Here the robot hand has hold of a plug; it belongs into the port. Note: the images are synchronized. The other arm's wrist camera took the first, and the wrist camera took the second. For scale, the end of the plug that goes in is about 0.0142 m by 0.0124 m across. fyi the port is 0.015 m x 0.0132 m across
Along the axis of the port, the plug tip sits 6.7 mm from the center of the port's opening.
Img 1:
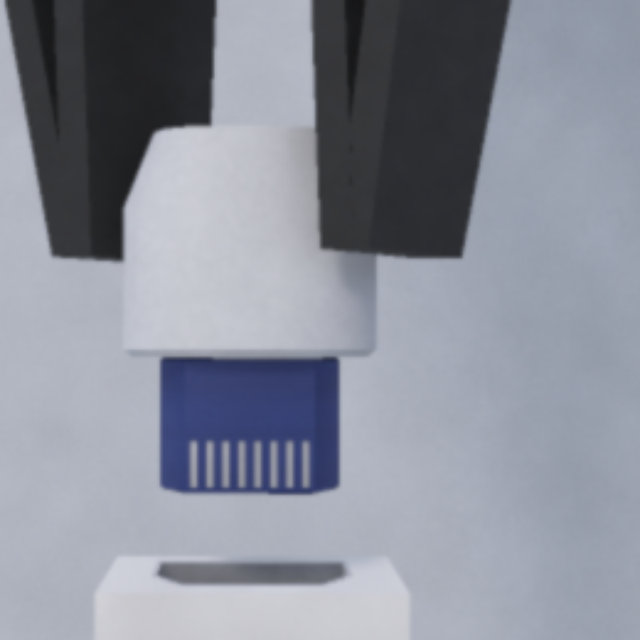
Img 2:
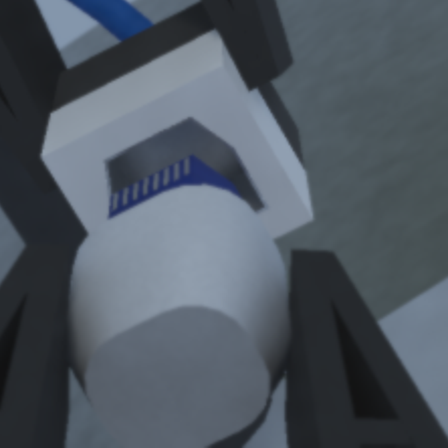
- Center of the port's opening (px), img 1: [252, 573]
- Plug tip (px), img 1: [249, 487]
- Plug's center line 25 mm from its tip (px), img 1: [250, 175]
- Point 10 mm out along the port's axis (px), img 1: [252, 446]
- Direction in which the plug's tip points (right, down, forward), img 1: [0.00, 1.00, -0.09]
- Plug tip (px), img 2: [180, 220]
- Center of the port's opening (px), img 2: [177, 188]
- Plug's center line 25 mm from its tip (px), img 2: [177, 362]
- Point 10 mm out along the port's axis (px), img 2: [176, 234]
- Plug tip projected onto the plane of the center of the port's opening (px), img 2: [180, 190]
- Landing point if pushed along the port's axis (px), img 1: [249, 573]
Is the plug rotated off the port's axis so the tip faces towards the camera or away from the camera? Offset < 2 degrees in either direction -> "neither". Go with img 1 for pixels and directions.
neither
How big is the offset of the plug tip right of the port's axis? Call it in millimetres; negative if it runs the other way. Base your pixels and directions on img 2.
0.3
